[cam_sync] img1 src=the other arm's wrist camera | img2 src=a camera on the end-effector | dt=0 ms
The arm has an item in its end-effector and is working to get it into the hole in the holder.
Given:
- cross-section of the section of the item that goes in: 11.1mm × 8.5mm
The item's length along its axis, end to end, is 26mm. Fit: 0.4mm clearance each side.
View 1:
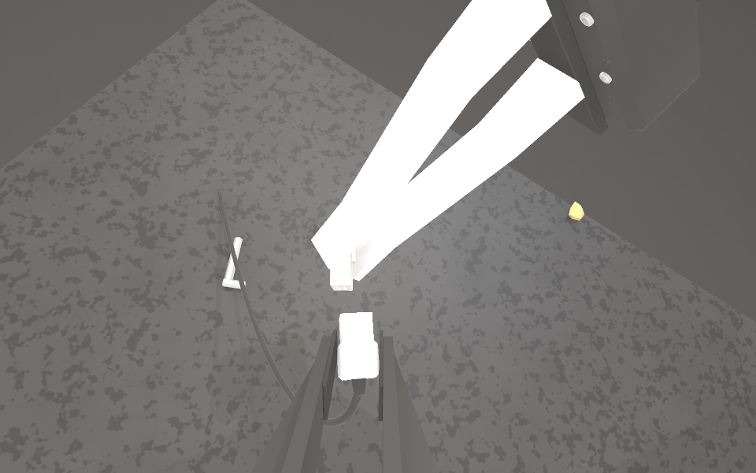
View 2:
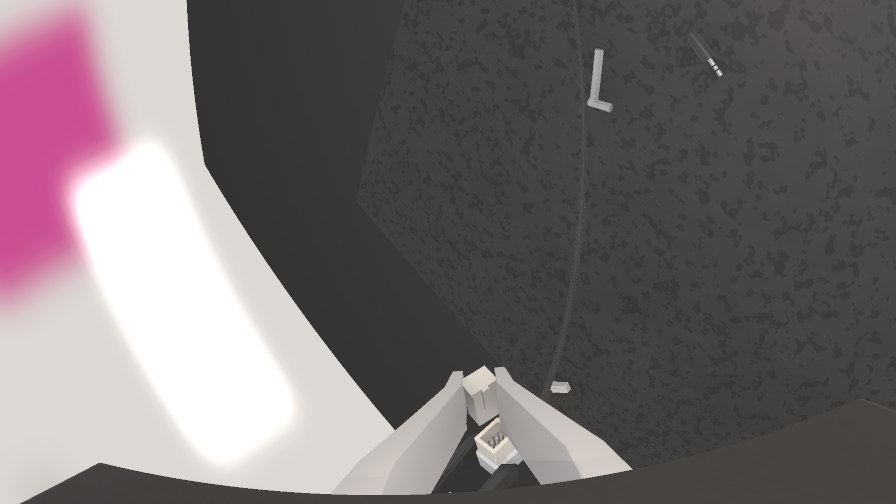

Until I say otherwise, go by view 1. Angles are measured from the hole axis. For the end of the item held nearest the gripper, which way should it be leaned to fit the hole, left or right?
left
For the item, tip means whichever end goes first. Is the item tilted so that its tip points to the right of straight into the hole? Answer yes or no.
no
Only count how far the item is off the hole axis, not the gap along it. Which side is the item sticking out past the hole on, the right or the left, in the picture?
left
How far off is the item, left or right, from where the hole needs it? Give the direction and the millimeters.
5.2 mm left
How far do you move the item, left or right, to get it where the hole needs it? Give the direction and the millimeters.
5.2 mm right
